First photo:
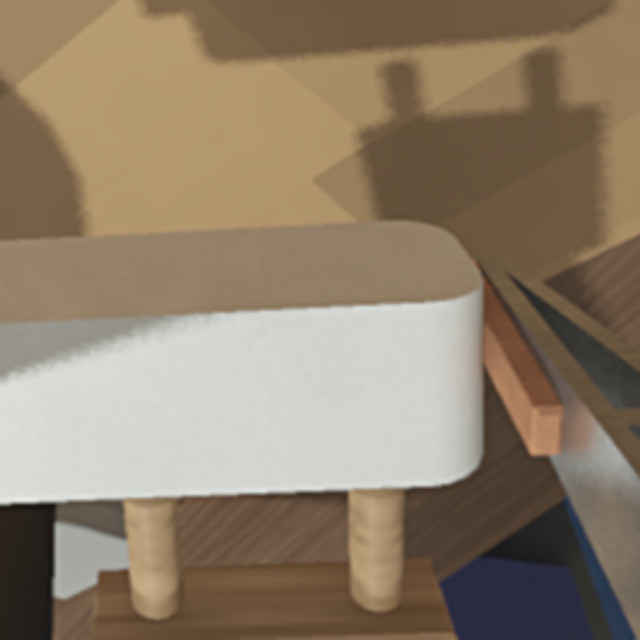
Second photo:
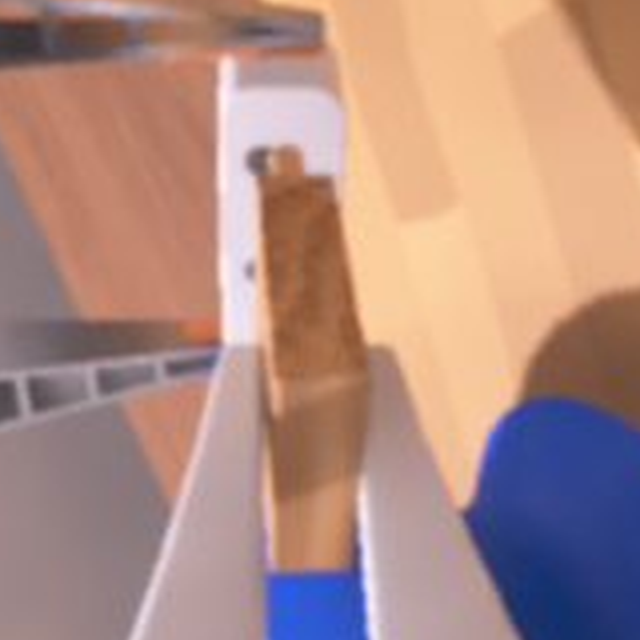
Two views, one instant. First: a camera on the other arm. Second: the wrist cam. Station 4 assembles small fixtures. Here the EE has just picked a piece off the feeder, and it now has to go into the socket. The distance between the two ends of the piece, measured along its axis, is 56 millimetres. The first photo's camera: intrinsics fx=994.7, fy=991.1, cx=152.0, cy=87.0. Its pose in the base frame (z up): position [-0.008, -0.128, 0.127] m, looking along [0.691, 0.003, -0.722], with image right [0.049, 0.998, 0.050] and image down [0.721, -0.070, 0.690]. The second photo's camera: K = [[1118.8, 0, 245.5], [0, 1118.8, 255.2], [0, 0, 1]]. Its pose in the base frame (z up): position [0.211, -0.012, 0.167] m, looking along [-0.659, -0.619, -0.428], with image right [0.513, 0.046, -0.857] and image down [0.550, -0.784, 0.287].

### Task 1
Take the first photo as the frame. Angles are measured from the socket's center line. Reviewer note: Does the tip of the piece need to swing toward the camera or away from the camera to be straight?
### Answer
The tip needs to swing 3° away from the camera.
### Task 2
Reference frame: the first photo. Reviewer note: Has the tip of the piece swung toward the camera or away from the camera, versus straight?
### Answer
The tip has swung 3° toward the camera.
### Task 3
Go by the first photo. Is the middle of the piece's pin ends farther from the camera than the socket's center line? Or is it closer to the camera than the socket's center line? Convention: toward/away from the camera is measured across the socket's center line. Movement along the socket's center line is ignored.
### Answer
Farther
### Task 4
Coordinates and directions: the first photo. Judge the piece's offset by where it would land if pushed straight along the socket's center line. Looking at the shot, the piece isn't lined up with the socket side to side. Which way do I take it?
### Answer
Left
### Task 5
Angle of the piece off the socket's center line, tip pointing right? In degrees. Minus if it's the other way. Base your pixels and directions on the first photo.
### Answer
0
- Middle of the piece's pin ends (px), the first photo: [262, 480]
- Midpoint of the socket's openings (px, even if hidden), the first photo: [212, 453]
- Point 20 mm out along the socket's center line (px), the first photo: [223, 629]
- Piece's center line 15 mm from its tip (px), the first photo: [267, 602]
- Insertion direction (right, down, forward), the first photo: [-0.07, -0.97, -0.21]
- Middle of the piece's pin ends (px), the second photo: [284, 215]
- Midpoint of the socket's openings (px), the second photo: [262, 218]
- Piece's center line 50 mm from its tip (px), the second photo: [312, 448]
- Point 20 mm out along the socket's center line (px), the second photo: [262, 294]
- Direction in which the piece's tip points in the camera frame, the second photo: [-0.05, -0.62, 0.78]
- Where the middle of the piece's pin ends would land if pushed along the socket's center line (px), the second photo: [283, 195]
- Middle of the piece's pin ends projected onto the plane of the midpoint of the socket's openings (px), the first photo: [259, 431]
